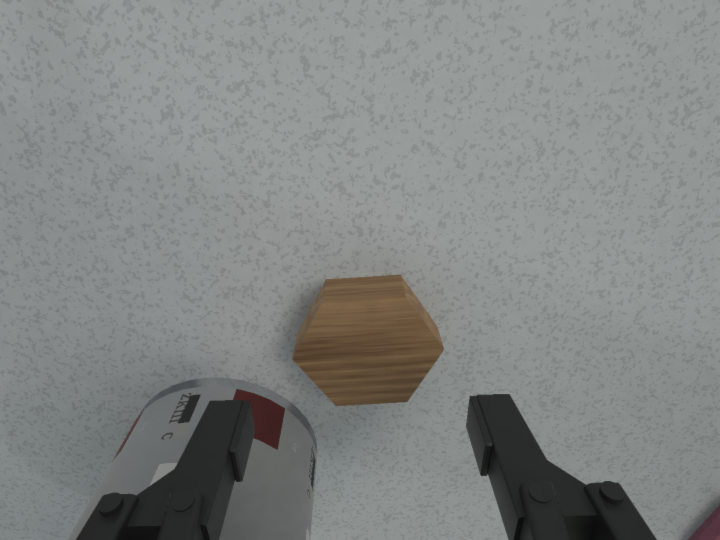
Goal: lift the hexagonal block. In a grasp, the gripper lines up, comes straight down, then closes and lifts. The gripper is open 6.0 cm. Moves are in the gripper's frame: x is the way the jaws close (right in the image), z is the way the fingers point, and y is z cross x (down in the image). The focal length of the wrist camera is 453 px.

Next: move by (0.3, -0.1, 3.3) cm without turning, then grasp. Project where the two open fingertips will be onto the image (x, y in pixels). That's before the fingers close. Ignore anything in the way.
(279, 341) and (454, 337)

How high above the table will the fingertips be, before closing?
0.6 cm

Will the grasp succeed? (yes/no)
yes

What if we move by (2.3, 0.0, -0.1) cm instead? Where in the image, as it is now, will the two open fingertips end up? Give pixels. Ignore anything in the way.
(336, 415) and (551, 410)

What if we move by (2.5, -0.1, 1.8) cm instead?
(344, 369) and (535, 365)

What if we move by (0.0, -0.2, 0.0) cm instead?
(252, 409) and (468, 404)

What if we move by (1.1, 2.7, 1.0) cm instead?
(301, 454) and (485, 450)

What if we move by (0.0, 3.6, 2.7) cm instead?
(279, 433) and (441, 429)

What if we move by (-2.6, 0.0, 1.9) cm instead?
(183, 372) and (373, 368)
